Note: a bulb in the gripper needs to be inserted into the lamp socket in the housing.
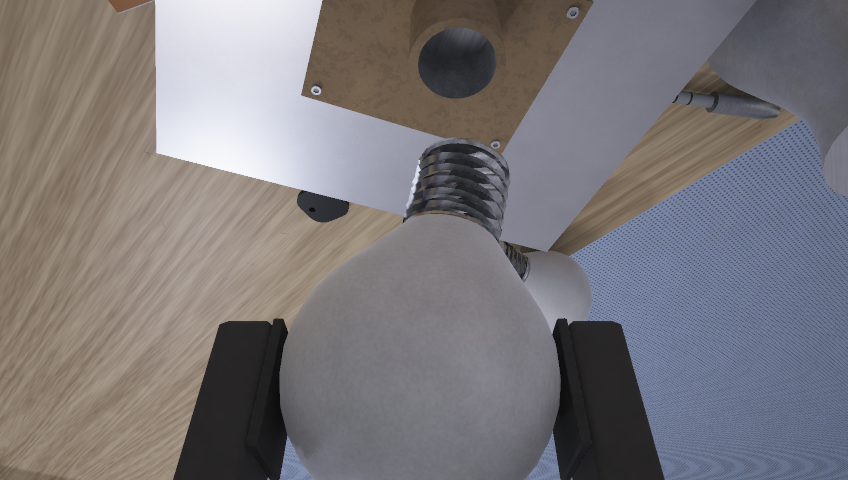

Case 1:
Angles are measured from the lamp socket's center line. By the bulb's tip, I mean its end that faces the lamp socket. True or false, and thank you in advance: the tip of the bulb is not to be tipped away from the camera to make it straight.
False
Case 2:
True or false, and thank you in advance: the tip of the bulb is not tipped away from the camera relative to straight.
True
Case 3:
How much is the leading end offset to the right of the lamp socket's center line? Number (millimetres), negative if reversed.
0
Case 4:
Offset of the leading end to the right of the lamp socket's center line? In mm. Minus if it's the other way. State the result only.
0
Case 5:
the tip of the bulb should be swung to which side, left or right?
left
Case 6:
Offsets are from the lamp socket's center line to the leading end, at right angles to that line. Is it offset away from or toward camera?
Away
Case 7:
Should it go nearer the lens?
Yes
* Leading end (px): [464, 168]
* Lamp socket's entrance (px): [457, 65]
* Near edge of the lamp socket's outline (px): [454, 27]
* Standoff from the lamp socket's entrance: 51 mm
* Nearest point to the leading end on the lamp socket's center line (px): [464, 165]
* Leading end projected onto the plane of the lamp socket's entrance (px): [457, 67]
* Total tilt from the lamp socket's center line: 14°
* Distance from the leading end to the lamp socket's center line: 1 mm
